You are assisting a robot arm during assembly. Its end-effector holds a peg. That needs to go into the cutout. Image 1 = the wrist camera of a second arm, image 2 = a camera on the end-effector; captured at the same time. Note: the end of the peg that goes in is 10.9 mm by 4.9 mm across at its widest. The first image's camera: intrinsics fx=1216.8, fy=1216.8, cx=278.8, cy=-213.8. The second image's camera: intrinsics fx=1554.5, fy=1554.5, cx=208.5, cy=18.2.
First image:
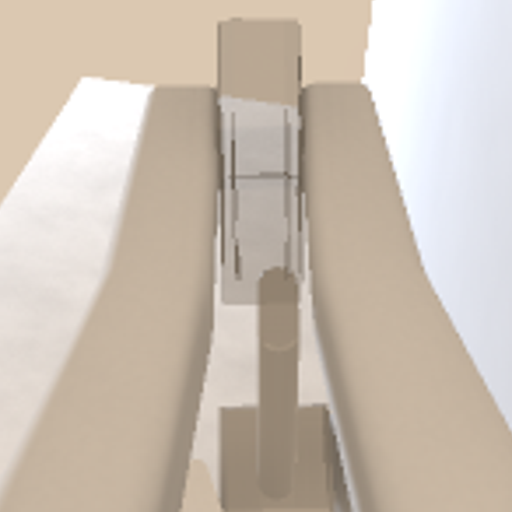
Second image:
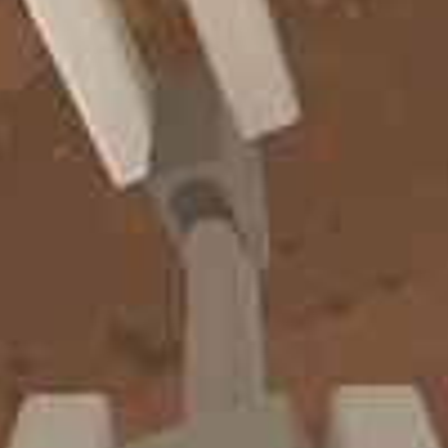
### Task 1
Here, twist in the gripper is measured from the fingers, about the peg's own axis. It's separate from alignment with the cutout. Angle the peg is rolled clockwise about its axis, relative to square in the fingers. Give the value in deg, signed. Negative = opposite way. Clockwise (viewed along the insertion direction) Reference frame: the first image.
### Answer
-20
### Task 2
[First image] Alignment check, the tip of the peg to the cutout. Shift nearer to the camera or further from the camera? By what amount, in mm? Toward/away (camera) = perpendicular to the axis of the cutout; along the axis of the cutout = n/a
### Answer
further, 0.7 mm
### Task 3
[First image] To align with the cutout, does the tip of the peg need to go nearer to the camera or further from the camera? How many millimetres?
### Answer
further, 0.7 mm
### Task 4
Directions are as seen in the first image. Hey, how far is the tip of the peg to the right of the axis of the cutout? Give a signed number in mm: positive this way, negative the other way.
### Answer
1.8
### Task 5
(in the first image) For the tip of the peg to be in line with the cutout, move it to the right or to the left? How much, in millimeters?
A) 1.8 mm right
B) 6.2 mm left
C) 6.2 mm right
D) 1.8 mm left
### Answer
D
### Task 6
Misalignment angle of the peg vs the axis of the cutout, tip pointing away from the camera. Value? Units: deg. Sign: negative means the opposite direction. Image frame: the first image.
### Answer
-1
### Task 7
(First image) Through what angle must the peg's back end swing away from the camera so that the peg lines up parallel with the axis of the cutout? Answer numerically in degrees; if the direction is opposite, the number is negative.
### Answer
-1
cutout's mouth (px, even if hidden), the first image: (262, 246)
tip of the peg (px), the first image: (278, 306)
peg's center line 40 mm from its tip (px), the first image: (275, 475)
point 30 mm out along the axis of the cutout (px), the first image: (264, 393)
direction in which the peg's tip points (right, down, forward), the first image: [0.01, -0.82, -0.57]
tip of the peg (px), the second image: (223, 261)
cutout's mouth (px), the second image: (209, 225)
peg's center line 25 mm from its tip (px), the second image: (227, 410)
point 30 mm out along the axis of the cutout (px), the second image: (211, 382)
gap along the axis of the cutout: 10.3 mm
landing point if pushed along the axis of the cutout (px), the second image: (222, 214)
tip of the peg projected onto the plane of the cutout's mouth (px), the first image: (277, 251)
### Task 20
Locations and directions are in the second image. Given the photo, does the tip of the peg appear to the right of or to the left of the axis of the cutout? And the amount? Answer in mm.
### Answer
right, 1.4 mm
